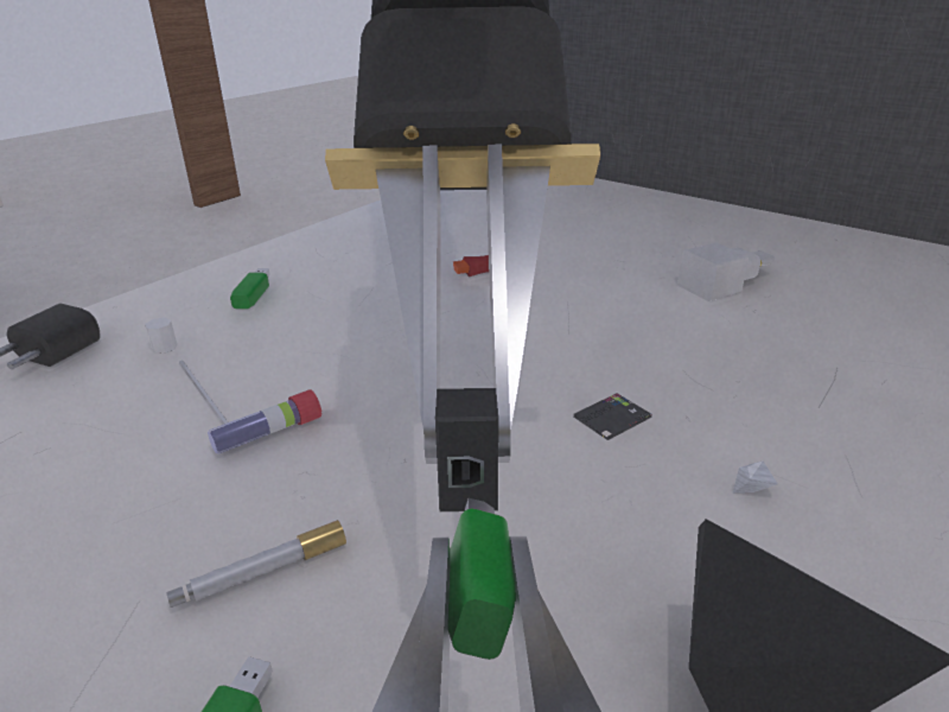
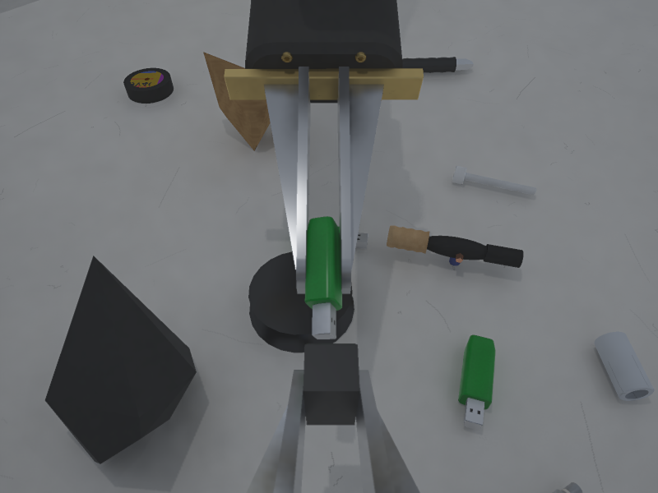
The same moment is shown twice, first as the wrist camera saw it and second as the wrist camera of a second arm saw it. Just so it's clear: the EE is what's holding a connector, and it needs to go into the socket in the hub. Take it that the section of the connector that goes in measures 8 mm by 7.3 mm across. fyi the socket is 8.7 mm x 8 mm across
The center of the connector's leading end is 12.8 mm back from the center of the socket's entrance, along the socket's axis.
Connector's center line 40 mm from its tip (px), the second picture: (323, 240)
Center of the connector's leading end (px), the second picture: (323, 336)
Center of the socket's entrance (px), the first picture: (465, 472)
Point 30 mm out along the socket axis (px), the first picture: (466, 549)
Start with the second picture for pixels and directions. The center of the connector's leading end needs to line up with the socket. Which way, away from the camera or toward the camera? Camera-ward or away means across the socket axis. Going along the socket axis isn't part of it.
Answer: Toward
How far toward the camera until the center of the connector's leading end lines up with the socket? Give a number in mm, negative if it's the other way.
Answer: 4
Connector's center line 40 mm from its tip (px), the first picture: (481, 606)
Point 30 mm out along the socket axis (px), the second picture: (331, 292)
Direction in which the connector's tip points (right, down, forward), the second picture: [0.00, 0.91, -0.42]
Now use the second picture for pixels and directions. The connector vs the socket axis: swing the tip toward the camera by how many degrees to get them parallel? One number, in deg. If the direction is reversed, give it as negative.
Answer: 13
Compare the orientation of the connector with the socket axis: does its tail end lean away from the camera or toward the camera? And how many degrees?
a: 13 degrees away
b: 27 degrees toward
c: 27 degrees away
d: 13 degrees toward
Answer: d
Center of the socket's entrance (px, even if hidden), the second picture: (332, 365)
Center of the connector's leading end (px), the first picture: (477, 514)
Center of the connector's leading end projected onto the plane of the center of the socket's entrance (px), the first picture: (476, 483)
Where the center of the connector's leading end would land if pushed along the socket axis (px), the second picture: (323, 369)
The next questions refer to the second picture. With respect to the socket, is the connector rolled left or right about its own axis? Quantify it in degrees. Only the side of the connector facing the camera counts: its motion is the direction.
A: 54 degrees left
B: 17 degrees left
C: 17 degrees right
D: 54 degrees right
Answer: B
